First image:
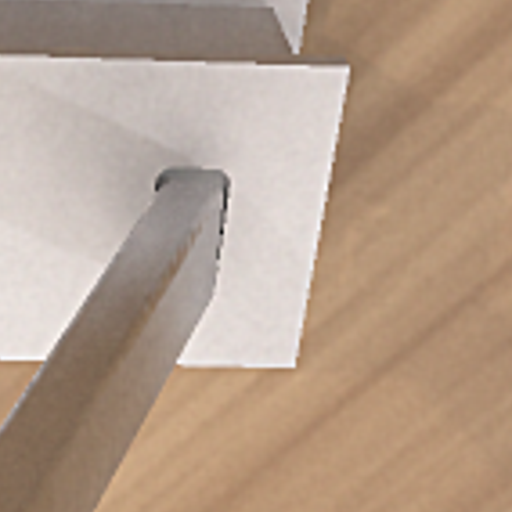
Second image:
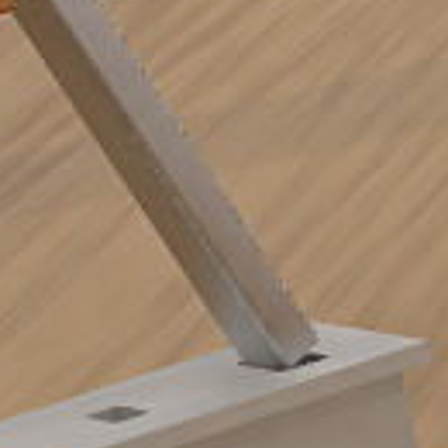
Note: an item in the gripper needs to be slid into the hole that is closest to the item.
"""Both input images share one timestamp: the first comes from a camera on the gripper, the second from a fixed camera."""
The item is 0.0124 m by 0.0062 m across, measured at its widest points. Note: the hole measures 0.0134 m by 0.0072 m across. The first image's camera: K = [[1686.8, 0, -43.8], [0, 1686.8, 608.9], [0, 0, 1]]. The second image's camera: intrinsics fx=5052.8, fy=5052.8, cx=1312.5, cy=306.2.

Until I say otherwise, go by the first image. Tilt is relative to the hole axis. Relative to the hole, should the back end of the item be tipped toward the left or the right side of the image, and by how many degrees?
Toward the right side, 21 degrees
